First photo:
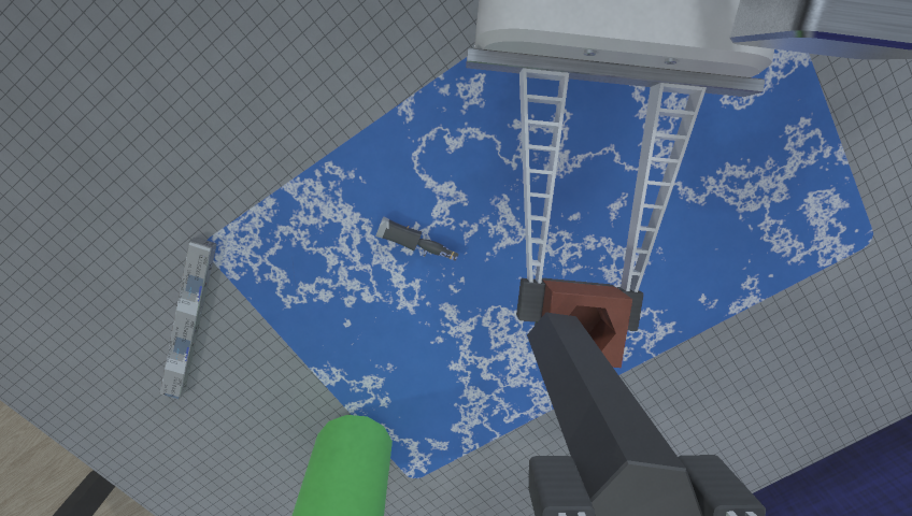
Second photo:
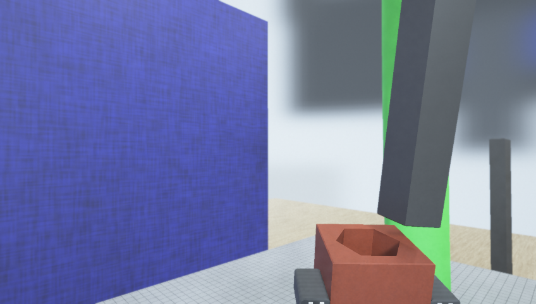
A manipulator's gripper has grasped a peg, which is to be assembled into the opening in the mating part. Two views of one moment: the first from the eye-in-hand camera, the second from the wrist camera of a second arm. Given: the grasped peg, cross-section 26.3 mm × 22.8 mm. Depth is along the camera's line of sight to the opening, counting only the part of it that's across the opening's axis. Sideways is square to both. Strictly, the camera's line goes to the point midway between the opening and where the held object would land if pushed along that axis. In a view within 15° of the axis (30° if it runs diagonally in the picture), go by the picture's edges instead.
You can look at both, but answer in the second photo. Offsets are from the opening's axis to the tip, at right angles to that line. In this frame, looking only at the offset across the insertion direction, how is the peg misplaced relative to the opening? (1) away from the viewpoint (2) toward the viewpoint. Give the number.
1
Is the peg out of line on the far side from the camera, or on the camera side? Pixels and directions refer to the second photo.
On the far side from the camera, 8.4 mm.
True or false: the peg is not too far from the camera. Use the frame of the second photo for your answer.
False
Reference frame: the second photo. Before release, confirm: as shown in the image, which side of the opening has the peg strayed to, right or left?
Right
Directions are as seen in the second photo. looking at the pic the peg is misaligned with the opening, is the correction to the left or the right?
to the left
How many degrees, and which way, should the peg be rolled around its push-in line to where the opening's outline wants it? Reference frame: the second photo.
2° counterclockwise.
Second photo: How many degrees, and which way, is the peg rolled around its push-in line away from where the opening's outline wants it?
2° clockwise.
